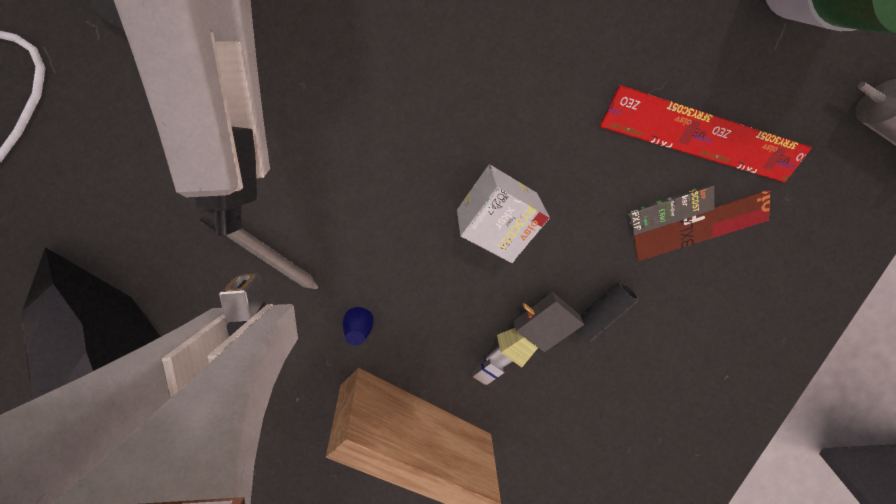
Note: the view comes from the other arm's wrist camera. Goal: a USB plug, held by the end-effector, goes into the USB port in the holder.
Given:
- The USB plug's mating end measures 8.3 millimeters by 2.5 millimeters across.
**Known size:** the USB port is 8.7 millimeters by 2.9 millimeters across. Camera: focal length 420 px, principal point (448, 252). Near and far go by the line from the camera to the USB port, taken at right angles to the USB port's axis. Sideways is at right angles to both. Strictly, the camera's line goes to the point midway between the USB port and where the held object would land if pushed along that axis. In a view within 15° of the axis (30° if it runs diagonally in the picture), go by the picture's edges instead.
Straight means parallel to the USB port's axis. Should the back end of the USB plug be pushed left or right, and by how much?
Left, 7°
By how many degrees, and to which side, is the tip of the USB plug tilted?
7° to the left
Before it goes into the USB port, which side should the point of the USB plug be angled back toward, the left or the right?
It should be angled back toward the right.
